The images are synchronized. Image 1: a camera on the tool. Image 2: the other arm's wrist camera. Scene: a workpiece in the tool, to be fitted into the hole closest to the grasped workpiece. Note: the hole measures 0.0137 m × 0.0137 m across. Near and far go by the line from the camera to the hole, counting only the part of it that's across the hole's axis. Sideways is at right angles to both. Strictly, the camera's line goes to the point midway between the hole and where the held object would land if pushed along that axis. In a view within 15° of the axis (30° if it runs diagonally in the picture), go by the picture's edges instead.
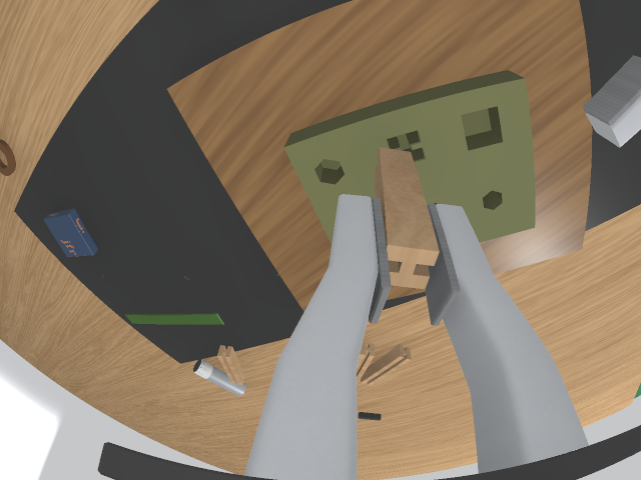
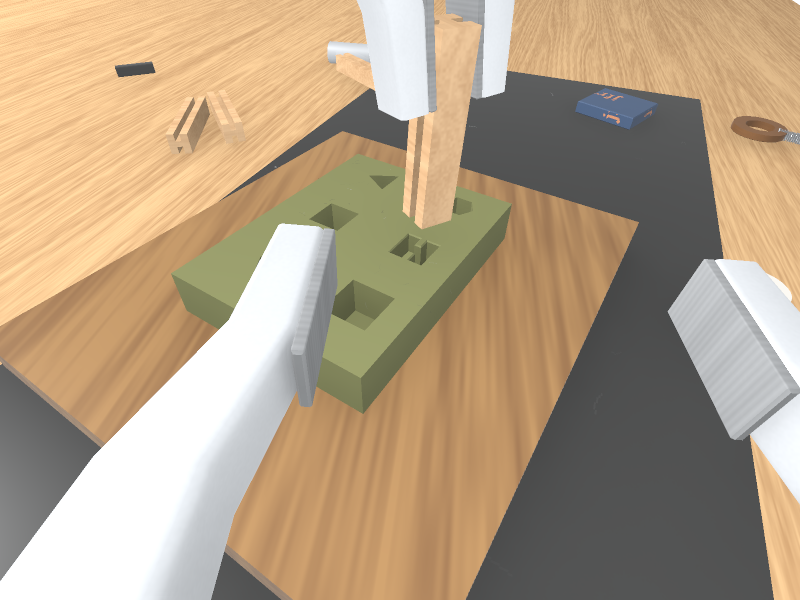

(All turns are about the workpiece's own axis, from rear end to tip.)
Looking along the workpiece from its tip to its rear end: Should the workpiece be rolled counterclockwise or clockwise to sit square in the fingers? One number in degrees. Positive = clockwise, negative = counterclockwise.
0
